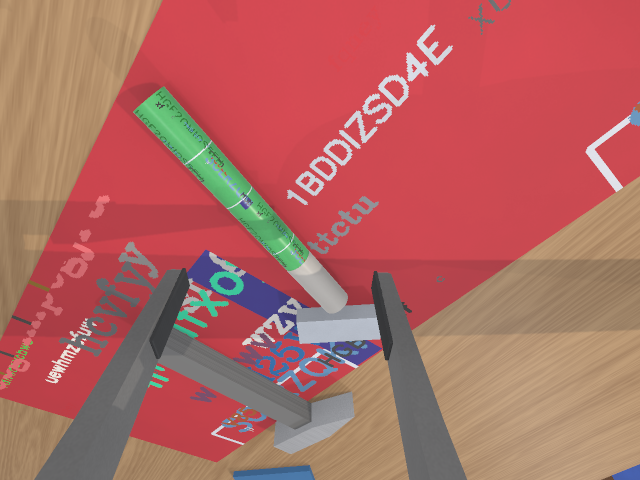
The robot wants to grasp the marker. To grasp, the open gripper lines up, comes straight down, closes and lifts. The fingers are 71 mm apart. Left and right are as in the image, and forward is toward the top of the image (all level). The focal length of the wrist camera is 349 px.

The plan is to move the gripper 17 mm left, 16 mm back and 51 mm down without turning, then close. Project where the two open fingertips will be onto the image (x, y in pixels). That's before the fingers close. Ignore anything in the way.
(189, 234) and (324, 237)

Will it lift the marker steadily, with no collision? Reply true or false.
true

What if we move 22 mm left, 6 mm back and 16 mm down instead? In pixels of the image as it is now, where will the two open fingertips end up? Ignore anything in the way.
(150, 263) and (315, 266)

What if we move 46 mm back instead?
(210, 351) and (363, 352)

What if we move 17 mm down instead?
(199, 250) and (367, 253)
